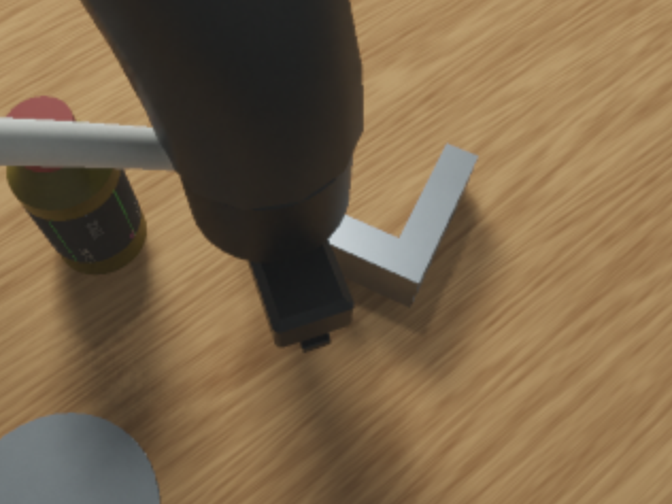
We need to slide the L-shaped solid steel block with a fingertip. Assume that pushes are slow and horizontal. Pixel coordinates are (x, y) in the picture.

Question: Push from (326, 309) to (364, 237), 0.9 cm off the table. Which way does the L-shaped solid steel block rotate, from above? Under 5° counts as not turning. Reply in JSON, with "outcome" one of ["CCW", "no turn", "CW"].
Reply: {"outcome": "CW"}
